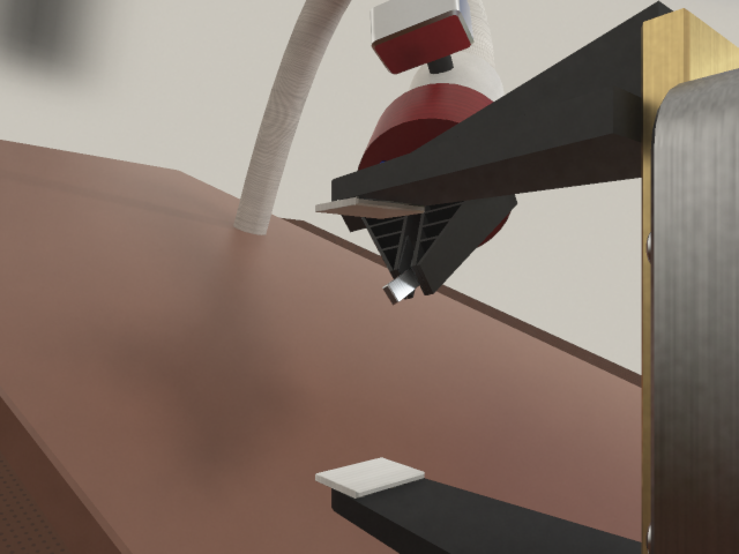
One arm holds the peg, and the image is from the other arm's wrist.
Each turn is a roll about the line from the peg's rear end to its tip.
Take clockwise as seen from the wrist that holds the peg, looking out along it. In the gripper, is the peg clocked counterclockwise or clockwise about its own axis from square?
clockwise
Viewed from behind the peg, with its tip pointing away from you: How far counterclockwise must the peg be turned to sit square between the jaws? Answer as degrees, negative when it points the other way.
+18
